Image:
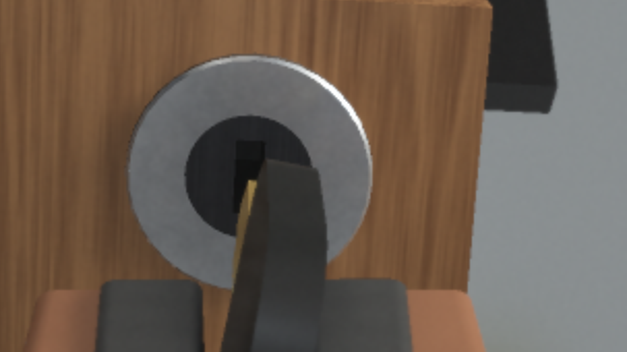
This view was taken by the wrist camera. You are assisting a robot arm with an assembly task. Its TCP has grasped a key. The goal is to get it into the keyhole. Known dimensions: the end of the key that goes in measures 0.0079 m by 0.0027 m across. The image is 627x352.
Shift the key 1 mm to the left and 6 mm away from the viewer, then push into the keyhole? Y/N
No. Twist the key 8.1° anticlockwise, as seen from its back end. Then make that move, and guide it straight in.
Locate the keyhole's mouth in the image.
x=248, y=177
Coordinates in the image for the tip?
x=255, y=213
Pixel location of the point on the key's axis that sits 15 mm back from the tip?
x=255, y=277
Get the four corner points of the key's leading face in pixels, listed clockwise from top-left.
x=242, y=198, x=272, y=204, x=267, y=229, x=237, y=223
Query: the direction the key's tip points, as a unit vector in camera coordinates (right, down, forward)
[0.02, -0.20, 0.98]
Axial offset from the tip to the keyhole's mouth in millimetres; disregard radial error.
28 mm
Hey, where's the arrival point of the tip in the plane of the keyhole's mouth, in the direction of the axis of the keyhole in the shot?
x=254, y=125
